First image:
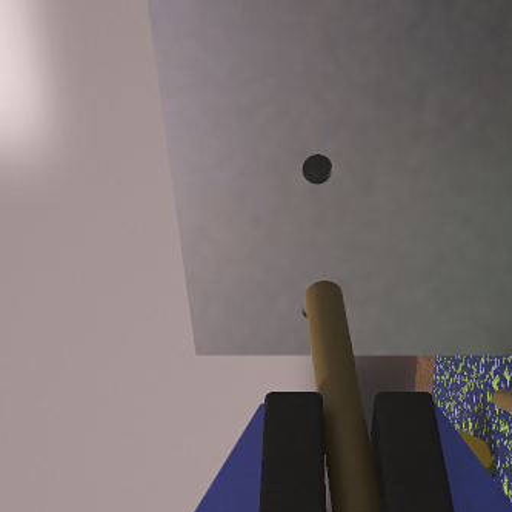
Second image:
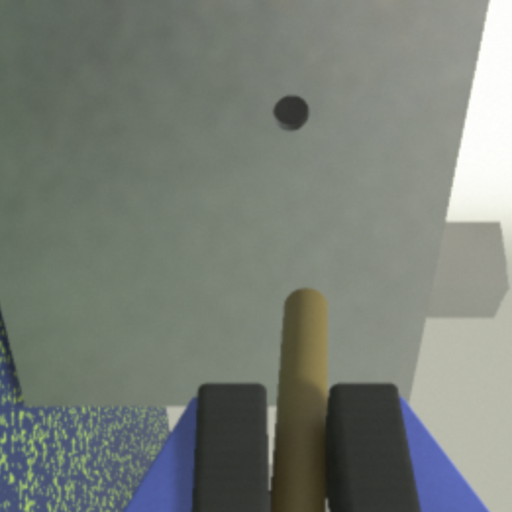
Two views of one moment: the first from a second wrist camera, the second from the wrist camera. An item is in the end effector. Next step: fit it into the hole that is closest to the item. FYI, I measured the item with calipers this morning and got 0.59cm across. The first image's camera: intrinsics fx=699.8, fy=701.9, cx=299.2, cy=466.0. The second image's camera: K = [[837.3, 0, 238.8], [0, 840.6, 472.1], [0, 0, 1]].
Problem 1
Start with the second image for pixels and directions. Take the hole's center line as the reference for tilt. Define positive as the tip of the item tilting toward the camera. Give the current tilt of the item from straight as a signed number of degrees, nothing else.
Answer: -4.5

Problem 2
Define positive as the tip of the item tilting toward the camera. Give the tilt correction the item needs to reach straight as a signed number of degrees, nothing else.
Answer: 4.5

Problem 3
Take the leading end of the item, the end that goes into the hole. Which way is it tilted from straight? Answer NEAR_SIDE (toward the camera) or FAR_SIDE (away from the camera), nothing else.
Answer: FAR_SIDE

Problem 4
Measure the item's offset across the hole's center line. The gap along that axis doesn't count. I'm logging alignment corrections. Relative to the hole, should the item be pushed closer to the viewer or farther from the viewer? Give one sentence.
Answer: It should be pushed closer to the viewer.

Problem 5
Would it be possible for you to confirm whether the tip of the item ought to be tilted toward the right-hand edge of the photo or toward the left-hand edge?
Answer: It ought to be tilted toward the left-hand edge.

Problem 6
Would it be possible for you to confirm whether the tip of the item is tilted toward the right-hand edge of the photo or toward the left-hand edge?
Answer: It is tilted toward the right-hand edge.

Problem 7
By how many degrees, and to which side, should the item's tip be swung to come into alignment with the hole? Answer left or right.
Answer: 3.9 degrees, left
